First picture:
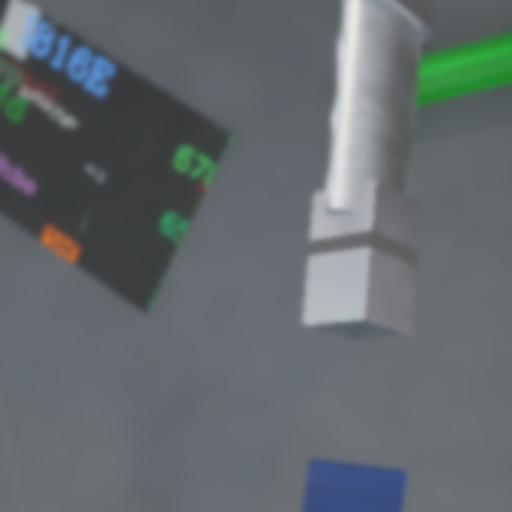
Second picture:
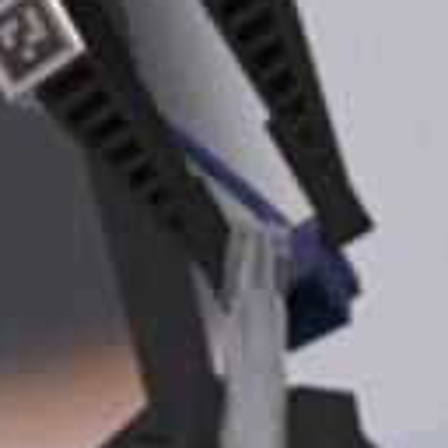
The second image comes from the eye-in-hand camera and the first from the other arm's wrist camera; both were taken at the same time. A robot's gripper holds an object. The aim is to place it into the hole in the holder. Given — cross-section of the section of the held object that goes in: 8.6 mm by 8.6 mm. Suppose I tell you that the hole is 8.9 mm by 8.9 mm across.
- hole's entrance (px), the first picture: (358, 466)
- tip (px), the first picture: (357, 329)
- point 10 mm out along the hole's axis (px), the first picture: (368, 391)
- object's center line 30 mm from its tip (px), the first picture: (379, 64)
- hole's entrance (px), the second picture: (303, 311)
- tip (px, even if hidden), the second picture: (256, 249)
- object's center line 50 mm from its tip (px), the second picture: (251, 393)
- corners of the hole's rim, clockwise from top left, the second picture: (267, 301), (313, 277), (339, 320), (293, 343)
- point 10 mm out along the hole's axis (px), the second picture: (302, 335)
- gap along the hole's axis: 14.6 mm
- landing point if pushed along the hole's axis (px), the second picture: (261, 218)
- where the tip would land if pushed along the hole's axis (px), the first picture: (340, 457)
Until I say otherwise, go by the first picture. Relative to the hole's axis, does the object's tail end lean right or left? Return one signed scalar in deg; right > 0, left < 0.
-3
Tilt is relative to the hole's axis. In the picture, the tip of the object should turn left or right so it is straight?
left
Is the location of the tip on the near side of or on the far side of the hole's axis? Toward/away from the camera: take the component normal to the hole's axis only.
near side
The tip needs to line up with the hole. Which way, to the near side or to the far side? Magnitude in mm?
far side, 17.6 mm
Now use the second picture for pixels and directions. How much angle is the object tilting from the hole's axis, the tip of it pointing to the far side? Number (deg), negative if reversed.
2
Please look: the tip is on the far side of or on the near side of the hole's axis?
near side
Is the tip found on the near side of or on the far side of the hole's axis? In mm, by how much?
near side, 15.7 mm
